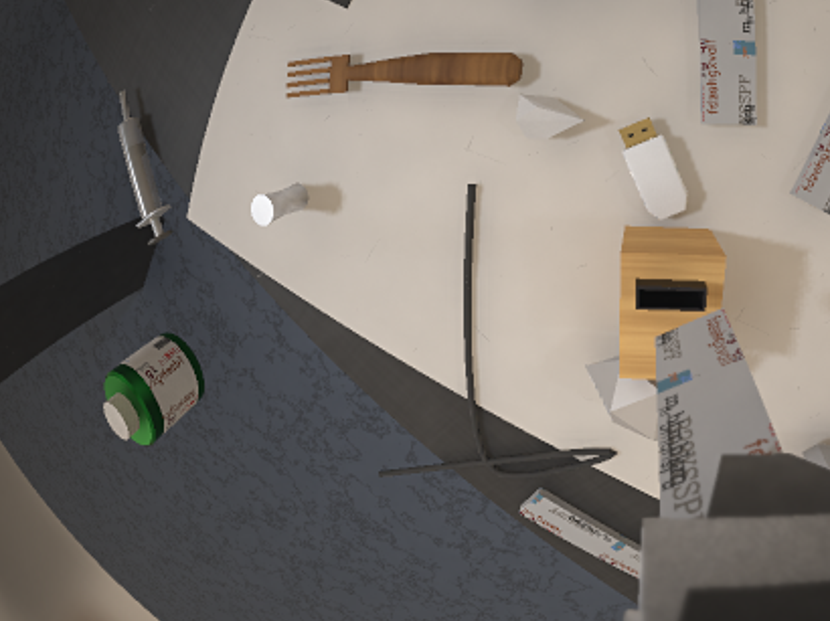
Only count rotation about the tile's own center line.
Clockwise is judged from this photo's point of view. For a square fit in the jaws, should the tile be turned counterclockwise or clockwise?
clockwise
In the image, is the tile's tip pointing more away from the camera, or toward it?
away
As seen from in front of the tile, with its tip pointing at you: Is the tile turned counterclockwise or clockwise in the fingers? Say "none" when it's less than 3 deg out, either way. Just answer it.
clockwise
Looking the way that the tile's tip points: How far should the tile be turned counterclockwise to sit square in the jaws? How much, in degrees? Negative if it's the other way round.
-27
